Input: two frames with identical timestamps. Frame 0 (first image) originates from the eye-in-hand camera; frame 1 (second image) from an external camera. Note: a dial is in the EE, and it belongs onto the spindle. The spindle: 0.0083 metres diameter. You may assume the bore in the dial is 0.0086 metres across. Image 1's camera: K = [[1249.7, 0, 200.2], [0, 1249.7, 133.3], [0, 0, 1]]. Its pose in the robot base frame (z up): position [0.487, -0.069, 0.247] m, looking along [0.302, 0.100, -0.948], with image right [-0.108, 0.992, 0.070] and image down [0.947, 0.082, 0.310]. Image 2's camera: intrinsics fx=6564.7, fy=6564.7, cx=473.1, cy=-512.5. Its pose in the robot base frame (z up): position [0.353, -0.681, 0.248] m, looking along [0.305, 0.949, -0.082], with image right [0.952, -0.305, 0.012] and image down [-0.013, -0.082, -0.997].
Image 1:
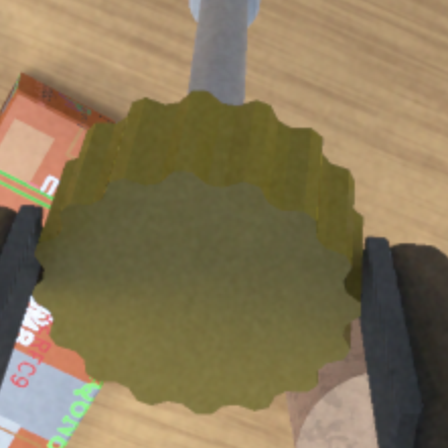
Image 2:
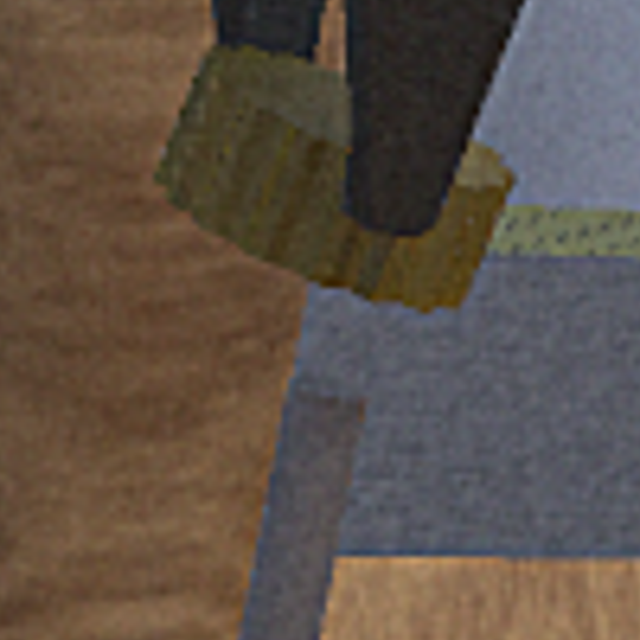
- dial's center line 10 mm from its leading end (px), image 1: (198, 278)
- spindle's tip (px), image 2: (328, 385)
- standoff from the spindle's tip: 1.5 cm
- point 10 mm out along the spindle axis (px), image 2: (347, 291)
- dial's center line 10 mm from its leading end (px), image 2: (346, 148)
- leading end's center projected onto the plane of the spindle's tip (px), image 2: (282, 380)
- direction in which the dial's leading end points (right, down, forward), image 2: [-0.37, 0.92, 0.12]
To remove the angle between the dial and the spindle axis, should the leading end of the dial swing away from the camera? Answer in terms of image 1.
yes
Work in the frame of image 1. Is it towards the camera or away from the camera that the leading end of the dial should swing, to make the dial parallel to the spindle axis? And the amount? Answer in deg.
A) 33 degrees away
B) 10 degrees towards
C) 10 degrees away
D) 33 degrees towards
C
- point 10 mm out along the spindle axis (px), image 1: (203, 231)
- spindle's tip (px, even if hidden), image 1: (207, 190)
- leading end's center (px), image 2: (309, 238)
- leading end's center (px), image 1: (209, 217)
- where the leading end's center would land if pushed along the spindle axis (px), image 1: (214, 155)
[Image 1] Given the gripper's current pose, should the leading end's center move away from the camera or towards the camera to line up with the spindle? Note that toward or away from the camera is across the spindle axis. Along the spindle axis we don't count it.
away
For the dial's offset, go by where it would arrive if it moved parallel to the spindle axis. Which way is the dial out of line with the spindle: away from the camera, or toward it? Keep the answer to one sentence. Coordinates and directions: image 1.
It is out of line toward the camera.
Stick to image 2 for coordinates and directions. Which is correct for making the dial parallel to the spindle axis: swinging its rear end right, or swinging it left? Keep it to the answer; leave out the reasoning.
left
